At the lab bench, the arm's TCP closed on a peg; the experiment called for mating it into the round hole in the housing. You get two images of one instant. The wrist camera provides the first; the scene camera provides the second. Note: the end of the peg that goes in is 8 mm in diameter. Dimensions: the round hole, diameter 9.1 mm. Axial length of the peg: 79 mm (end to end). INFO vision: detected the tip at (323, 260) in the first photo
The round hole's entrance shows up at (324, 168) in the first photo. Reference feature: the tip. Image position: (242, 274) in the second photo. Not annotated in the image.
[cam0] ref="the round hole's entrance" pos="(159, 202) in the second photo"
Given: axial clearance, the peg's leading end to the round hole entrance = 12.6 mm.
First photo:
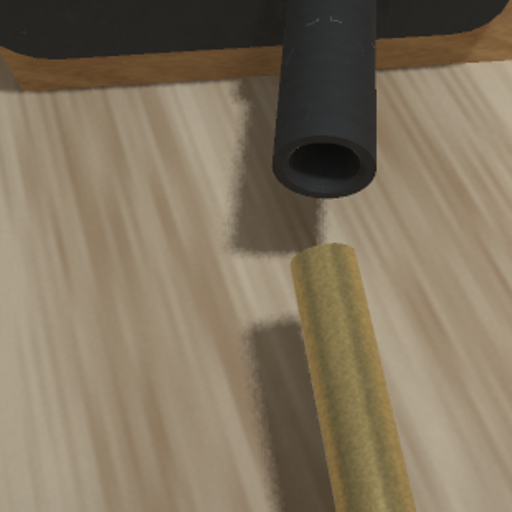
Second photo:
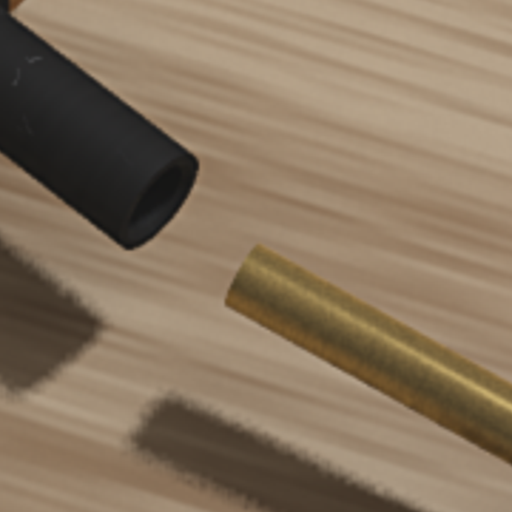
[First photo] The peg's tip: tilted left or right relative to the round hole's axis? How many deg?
Left, 13°

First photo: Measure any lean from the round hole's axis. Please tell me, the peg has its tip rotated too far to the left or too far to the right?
Too far to the left.

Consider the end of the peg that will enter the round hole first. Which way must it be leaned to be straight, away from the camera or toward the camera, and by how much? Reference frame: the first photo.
Away from the camera, 4°

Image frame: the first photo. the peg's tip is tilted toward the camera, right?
yes

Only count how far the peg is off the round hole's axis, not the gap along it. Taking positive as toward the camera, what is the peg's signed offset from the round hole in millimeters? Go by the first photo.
-1.7 mm

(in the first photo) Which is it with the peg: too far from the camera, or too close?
Too far from the camera, 1.7 mm.
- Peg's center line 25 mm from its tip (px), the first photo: (366, 466)
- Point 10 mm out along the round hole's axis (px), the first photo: (321, 234)
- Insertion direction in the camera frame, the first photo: [-0.05, -0.80, 0.59]
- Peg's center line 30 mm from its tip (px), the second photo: (476, 404)
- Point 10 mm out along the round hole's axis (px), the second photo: (225, 253)
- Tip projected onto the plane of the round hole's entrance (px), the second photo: (159, 210)
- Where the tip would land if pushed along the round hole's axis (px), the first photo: (326, 176)

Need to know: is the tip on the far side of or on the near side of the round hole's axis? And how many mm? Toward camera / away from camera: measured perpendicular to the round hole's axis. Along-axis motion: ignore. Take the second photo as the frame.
Far side, 1.6 mm
